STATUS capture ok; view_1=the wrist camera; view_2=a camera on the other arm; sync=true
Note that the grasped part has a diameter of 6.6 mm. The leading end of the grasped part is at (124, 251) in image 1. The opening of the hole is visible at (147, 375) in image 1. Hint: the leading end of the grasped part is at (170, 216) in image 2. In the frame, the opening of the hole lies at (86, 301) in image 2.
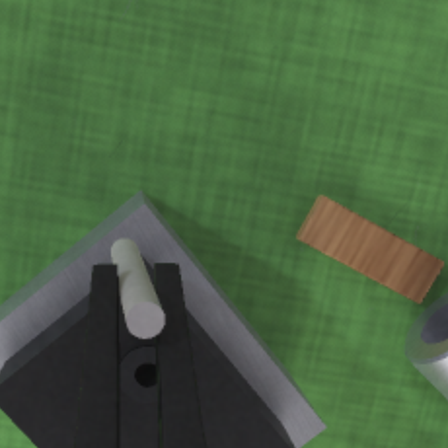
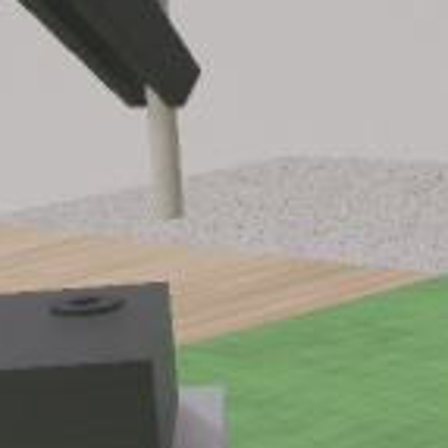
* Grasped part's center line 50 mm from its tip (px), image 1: (145, 320)
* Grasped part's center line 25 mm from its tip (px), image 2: (161, 109)
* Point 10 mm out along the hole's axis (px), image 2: (81, 256)
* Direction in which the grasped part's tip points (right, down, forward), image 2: [0.09, 0.94, 0.34]
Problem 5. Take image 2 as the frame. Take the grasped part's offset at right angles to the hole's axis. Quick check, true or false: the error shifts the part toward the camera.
False
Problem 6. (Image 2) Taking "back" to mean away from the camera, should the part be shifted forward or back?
forward
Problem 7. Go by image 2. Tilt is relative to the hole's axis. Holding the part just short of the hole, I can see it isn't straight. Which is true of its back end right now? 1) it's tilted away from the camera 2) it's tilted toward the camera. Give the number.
2
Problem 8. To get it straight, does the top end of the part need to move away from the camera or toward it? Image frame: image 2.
Away
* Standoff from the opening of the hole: 12 mm
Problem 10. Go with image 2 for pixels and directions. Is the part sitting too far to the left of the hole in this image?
No
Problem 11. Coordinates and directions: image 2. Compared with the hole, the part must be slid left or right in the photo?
Left
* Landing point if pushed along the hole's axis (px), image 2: (174, 268)
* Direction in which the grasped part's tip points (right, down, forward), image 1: [-0.14, -0.30, 0.94]
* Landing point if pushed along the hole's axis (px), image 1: (124, 244)
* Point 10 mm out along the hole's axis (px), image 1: (148, 388)
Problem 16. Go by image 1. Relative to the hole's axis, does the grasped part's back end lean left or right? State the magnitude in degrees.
Right, 4°
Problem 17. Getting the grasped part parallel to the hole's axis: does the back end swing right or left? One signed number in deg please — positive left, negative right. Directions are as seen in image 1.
4
